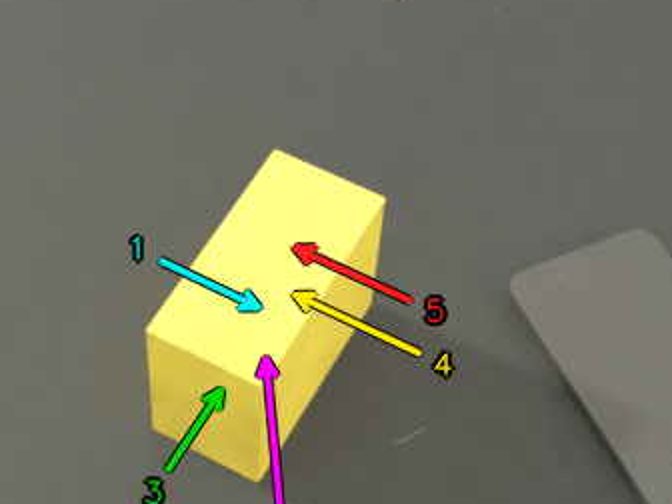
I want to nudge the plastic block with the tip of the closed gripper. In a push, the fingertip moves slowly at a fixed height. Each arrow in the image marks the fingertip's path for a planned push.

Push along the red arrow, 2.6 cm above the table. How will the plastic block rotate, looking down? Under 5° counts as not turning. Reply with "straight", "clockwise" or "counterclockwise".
counterclockwise
